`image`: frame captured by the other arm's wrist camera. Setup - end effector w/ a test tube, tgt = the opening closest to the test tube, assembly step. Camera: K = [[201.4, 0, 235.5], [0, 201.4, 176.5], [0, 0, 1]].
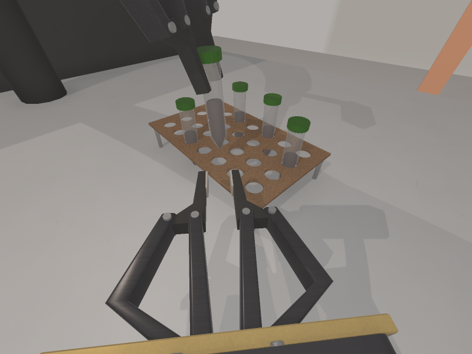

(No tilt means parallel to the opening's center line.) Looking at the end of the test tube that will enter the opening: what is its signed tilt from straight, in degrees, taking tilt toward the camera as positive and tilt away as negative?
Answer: -2.5°

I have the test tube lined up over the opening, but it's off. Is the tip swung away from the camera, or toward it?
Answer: Away from the camera.

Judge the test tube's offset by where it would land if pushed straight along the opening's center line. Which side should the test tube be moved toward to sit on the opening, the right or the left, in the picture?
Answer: left

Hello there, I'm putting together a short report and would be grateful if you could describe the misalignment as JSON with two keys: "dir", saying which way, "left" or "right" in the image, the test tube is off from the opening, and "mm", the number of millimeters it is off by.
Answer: {"dir": "right", "mm": 2.2}

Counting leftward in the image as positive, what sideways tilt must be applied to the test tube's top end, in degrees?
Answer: -3.7°

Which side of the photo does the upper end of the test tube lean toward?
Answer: The left.

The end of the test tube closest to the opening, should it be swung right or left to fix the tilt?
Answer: It should be swung left.
